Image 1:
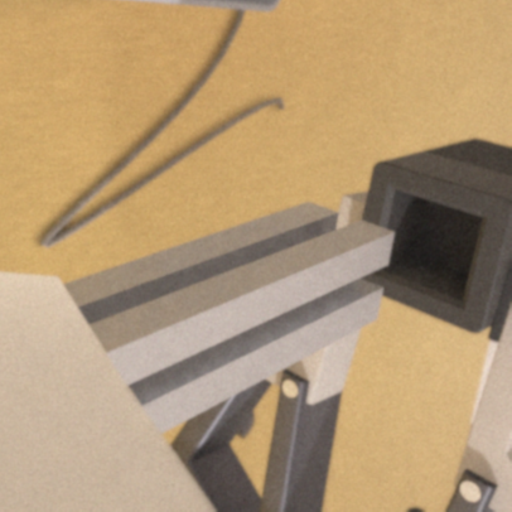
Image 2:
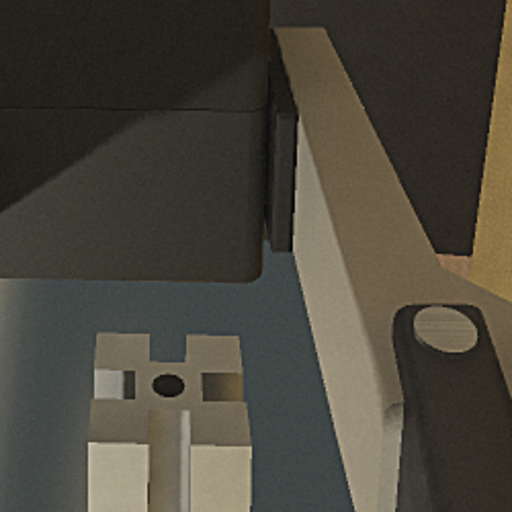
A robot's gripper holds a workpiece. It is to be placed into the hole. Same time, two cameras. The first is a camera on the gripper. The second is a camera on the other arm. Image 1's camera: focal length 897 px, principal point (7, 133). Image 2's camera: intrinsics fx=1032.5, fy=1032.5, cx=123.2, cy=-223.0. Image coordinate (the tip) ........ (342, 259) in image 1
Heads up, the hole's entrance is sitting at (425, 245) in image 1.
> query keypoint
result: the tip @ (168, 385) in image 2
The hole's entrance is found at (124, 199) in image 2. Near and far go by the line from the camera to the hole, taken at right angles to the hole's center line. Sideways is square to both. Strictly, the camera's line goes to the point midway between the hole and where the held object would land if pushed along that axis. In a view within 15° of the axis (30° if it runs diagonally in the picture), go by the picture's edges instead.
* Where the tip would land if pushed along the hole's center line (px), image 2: (170, 201)
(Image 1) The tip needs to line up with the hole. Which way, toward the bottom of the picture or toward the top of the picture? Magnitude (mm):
Down, 4 mm
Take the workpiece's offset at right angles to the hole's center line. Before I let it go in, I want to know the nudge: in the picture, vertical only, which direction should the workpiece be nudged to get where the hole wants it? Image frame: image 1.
Down
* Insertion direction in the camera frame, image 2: [0.00, -0.98, -0.18]
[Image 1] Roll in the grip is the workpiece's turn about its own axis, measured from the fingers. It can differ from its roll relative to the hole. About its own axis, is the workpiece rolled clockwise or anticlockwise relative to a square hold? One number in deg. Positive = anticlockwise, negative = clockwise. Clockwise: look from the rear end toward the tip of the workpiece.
0
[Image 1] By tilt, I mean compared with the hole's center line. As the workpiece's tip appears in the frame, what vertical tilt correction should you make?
Tip tilted down
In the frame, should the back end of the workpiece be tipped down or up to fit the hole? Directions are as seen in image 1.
up
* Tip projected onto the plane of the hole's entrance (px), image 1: (401, 237)
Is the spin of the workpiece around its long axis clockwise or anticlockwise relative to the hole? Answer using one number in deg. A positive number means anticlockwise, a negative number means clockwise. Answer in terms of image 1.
0
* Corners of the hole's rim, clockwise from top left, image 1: (392, 190), (480, 218), (460, 302), (375, 269)
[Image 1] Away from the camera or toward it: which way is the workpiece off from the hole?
away
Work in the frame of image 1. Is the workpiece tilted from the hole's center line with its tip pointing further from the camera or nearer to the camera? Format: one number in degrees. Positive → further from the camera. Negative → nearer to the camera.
-1
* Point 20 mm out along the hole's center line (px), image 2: (124, 339)
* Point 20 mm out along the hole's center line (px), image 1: (382, 262)
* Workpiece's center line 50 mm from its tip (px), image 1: (195, 321)
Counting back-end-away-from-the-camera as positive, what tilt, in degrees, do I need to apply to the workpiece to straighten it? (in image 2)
2 degrees
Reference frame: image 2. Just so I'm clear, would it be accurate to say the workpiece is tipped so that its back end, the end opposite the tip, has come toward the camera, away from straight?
Yes
